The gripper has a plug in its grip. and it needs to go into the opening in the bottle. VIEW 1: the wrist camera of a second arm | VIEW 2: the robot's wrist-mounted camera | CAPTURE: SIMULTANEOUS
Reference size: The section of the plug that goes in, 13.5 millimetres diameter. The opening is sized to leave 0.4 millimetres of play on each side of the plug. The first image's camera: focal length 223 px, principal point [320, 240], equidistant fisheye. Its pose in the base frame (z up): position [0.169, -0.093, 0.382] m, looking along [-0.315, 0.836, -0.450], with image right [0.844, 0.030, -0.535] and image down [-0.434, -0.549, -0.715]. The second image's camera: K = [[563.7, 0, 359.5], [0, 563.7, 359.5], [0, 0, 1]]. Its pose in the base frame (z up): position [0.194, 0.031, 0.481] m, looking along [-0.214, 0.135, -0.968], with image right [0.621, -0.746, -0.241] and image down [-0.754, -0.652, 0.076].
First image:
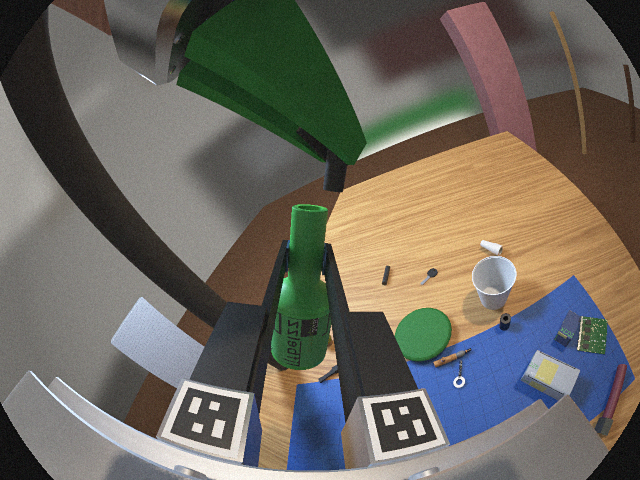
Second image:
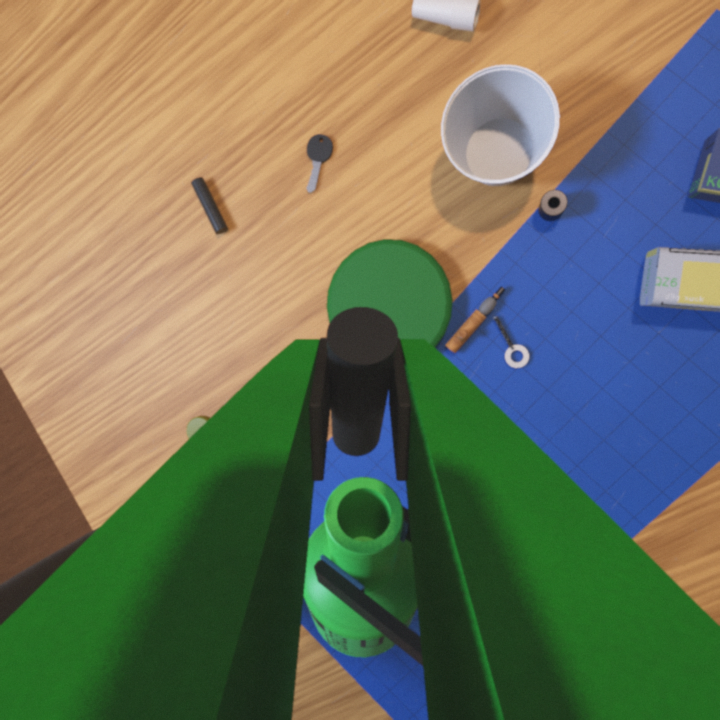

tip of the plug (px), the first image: [333, 190]
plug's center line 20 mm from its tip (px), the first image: [337, 158]
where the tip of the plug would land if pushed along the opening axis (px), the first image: [331, 205]
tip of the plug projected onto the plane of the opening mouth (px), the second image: [356, 450]
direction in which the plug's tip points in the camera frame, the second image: [-0.03, 0.55, 0.83]
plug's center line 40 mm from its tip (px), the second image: [361, 348]
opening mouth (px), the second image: [363, 514]
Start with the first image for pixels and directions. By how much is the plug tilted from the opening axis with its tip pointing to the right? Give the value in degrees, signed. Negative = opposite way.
-1.3
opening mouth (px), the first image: [310, 207]
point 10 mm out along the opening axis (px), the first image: [311, 190]
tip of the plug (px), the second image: [356, 434]
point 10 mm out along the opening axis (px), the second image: [364, 500]
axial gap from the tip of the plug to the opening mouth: 10.1 mm
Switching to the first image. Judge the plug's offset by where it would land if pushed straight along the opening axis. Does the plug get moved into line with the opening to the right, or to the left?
left
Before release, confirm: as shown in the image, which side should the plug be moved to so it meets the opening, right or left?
Left
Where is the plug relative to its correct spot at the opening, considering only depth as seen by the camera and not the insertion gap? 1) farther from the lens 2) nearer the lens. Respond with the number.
1
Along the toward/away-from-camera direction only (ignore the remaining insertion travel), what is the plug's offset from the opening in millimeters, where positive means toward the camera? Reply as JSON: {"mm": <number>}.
{"mm": -13.5}
